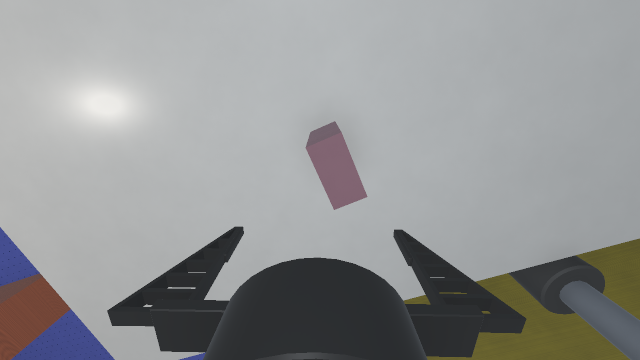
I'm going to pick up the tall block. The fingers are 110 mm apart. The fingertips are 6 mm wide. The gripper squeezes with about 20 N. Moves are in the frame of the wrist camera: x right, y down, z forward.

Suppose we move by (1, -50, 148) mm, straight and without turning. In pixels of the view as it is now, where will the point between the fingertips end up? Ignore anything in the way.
(319, 170)

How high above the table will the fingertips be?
-5 mm

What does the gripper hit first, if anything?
The tall block

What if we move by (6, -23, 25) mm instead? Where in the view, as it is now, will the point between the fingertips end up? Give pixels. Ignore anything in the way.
(326, 198)

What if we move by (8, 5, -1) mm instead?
(329, 237)
